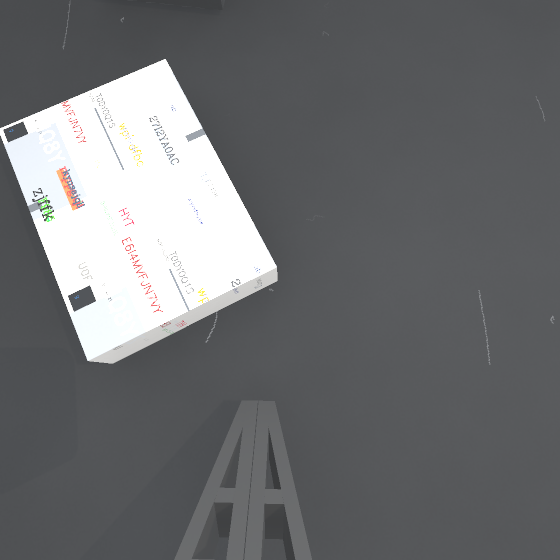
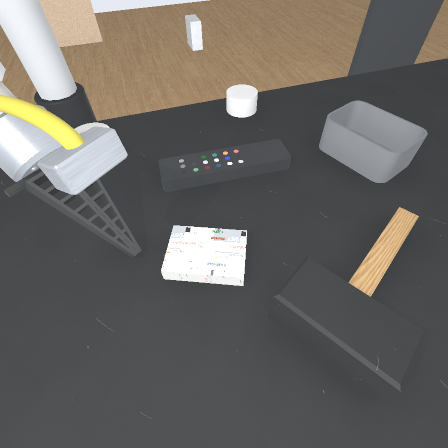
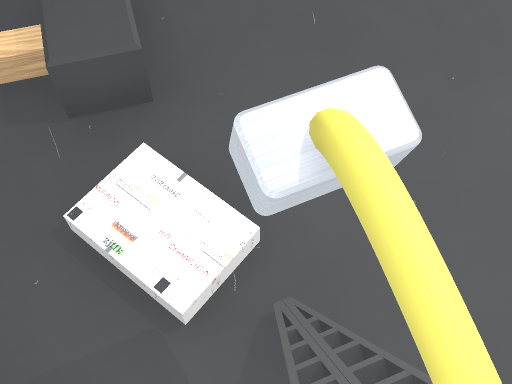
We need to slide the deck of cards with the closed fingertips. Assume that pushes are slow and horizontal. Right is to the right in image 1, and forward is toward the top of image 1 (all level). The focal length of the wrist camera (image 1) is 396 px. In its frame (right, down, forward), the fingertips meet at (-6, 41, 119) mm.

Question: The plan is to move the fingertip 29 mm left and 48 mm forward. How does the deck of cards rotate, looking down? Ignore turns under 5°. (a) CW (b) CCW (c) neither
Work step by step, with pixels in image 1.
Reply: The push goes from (258, 415) to (171, 263).
In image 1, it goes mostly up.
The center of mass is at (139, 206).
The push's line passes through the center of mass.
Pushing up, through the center of mass, slides it with almost no turn.
Answer: c
